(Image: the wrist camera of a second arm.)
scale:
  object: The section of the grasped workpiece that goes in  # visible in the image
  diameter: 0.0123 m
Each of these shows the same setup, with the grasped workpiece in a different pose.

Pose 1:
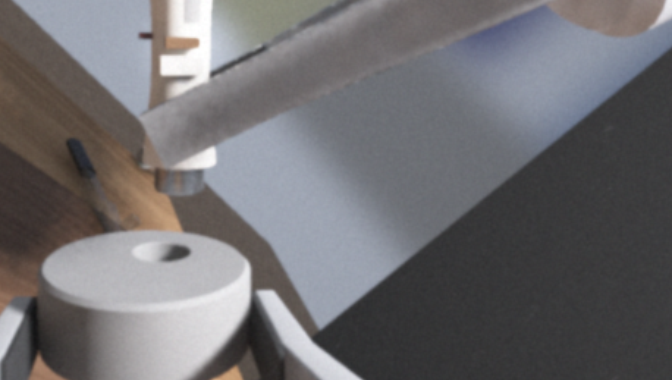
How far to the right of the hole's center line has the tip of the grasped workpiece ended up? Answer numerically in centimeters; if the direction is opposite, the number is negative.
0.42
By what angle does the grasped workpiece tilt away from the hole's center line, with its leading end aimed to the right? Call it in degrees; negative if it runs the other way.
0
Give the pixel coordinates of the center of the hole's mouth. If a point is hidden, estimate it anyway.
(161, 251)
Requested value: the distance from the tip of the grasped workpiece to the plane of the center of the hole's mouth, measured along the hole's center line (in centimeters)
1.58 cm

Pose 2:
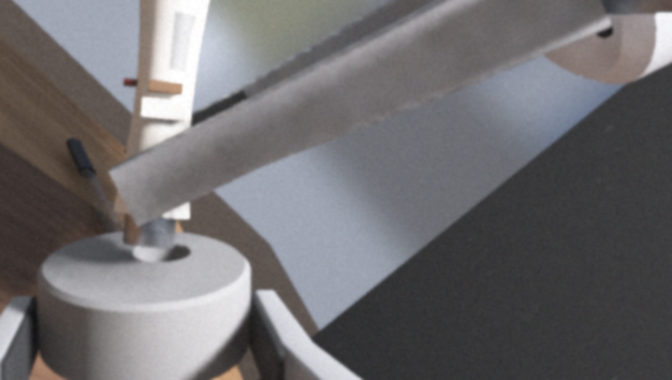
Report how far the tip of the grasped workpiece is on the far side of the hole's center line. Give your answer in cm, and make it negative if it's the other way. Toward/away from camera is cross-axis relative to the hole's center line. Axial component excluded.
-0.89
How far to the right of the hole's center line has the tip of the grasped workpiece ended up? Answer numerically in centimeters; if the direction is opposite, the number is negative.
-0.33
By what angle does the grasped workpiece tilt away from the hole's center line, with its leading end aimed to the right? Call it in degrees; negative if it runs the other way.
-6
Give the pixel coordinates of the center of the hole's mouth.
(161, 251)
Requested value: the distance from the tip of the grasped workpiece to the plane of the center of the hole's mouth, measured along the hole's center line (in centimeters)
0.46 cm

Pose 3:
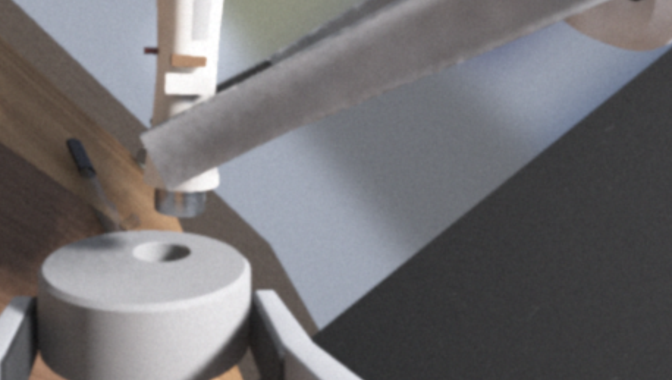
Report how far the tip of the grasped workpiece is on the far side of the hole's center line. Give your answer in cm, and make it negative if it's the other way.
-0.51
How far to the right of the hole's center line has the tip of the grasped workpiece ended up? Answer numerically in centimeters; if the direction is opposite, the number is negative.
0.42
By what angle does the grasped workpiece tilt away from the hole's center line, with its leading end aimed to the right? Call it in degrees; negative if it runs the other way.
-2
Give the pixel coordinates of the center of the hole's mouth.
(161, 251)
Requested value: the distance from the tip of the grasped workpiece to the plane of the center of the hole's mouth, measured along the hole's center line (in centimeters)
1.21 cm

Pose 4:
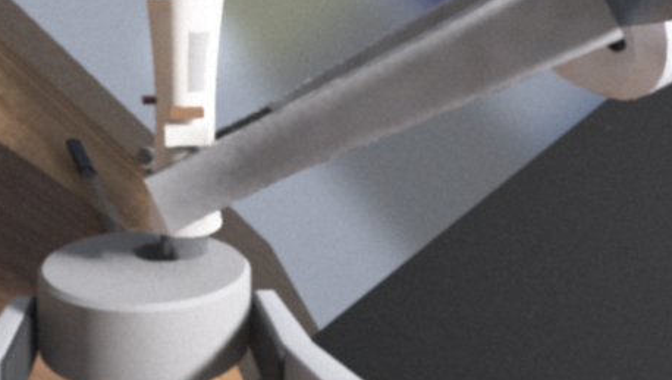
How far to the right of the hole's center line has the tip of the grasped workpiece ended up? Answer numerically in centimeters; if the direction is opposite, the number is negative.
0.57
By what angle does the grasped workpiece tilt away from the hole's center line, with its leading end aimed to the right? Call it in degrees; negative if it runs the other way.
0
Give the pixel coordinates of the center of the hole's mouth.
(161, 251)
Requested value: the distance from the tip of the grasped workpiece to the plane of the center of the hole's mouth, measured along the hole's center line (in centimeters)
0.07 cm

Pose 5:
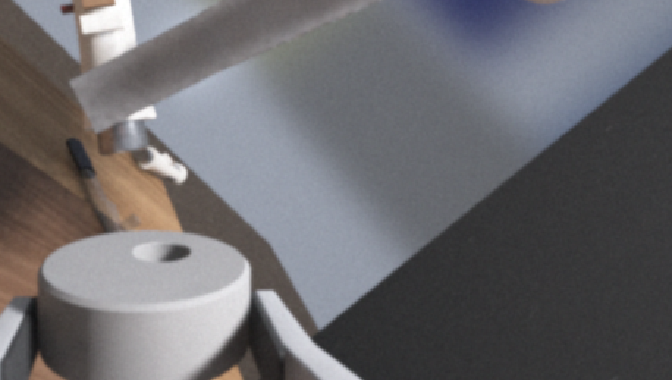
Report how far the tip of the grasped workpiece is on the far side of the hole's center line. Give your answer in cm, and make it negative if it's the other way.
0.15
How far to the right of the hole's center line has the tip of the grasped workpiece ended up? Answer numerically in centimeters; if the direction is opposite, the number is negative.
-0.94
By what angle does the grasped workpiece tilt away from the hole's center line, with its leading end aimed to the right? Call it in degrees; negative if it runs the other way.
9
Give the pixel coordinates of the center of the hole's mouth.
(161, 251)
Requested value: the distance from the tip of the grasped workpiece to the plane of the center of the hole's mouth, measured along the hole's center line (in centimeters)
2.51 cm

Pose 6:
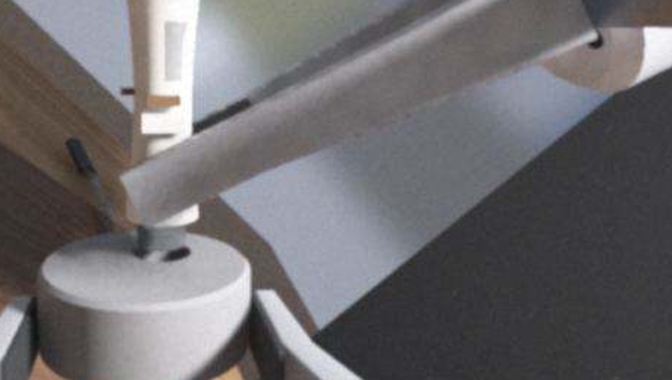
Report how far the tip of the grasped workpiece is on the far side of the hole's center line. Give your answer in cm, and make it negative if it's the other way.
0.00
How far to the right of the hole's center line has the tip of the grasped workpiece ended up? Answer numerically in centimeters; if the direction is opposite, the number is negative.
0.00
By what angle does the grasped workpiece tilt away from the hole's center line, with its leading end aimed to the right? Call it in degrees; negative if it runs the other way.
0
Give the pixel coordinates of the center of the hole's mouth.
(161, 251)
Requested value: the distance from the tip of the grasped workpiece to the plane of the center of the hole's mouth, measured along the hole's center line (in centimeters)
0.21 cm

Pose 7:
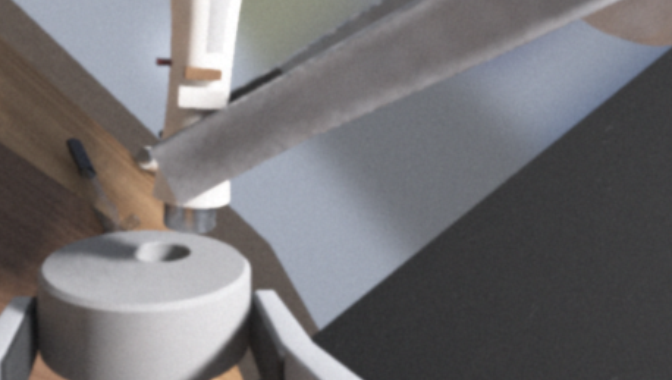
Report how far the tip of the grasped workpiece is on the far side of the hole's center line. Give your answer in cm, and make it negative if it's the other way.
-0.91
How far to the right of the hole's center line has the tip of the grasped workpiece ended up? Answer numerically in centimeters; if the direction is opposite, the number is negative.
0.65
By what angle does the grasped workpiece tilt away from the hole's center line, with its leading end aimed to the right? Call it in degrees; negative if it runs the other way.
-4
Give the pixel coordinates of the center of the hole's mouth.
(161, 251)
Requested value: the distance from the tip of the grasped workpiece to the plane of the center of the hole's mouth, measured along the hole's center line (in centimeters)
0.95 cm

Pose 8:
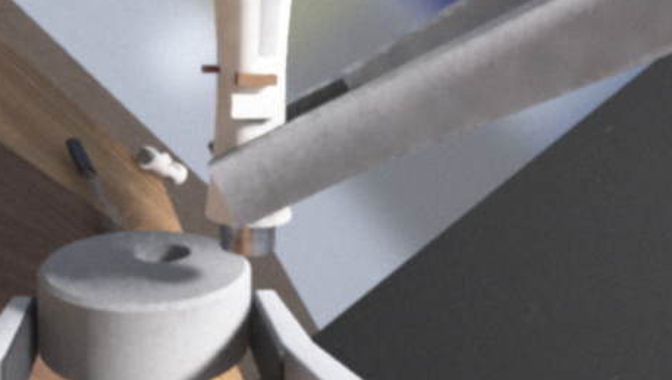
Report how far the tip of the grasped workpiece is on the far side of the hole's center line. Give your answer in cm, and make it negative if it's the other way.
-2.25
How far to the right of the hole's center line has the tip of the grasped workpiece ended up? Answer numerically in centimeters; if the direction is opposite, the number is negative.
1.98
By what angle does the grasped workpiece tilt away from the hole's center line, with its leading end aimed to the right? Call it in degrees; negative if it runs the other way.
0
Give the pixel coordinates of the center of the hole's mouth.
(161, 251)
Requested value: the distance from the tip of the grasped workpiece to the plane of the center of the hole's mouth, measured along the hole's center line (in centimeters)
0.92 cm
